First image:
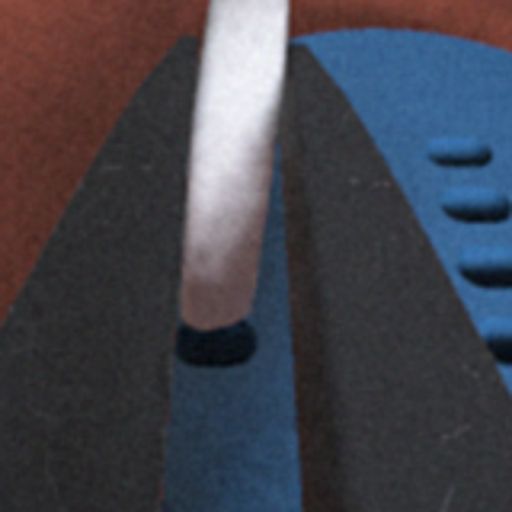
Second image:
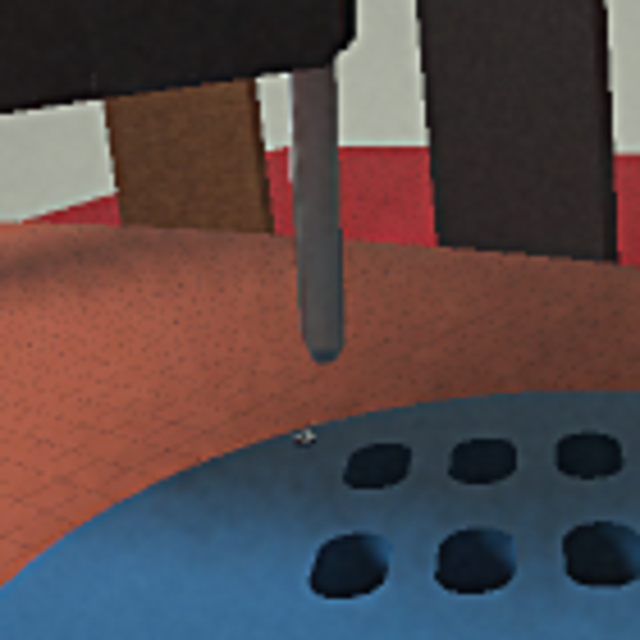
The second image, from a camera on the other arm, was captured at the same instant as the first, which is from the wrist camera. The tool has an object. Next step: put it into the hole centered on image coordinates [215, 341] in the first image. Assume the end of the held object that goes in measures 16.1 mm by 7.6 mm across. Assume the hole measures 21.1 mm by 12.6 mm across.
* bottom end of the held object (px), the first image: [215, 317]
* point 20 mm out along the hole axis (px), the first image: [213, 295]
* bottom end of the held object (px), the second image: [323, 352]
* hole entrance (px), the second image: [378, 465]
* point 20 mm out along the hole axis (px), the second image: [366, 367]
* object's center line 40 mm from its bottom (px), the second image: [313, 139]
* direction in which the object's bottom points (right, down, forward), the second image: [-0.01, 0.87, 0.50]
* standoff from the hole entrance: 23.7 mm
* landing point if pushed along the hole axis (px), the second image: [338, 469]
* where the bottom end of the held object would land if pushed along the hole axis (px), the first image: [218, 372]
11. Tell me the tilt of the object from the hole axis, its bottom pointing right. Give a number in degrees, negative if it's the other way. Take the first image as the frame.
-6
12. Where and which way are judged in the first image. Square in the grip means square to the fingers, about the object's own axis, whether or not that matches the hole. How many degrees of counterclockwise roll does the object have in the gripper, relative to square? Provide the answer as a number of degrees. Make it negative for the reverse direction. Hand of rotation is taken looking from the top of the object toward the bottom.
16
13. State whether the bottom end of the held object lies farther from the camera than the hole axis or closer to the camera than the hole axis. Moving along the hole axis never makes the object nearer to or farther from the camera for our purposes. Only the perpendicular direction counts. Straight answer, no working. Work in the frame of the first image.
closer
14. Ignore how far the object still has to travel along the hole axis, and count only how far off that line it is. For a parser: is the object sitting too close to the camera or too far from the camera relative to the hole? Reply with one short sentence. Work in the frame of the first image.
It is too close to the camera.
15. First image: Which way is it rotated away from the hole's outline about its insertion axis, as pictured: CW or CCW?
CCW
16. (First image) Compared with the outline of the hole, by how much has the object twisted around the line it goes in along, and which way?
Anticlockwise, 16°.
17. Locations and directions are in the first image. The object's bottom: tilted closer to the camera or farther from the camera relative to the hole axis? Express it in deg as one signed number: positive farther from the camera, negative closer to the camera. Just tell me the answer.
-5
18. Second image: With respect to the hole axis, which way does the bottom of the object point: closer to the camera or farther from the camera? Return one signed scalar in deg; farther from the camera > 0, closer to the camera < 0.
6
